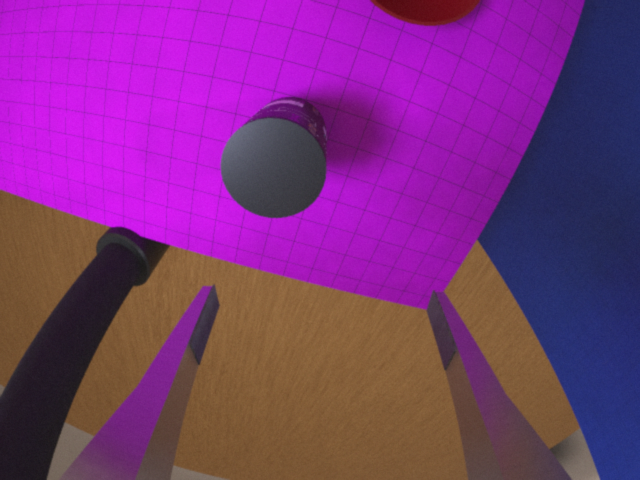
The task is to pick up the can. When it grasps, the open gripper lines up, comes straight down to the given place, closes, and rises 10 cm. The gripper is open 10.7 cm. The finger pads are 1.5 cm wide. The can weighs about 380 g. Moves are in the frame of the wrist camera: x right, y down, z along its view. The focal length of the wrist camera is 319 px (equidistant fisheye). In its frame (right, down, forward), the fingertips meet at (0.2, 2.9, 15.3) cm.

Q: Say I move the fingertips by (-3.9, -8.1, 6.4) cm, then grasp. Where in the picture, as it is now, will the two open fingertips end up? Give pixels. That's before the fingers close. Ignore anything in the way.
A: (196, 166) and (343, 167)

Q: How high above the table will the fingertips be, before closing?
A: 10.3 cm

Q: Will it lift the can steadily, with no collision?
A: Yes.

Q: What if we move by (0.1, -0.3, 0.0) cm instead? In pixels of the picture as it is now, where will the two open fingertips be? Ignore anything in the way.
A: (219, 290) and (432, 295)

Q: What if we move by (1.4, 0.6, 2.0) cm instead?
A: (252, 300) and (440, 303)

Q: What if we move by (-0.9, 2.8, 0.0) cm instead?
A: (203, 346) and (409, 353)

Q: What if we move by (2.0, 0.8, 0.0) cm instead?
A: (256, 311) and (464, 312)

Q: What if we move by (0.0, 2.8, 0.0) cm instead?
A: (220, 348) and (426, 352)

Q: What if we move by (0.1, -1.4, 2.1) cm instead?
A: (229, 264) and (419, 269)

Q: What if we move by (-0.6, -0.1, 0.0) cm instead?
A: (206, 291) and (417, 298)

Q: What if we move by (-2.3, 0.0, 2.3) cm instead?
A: (193, 287) and (378, 294)
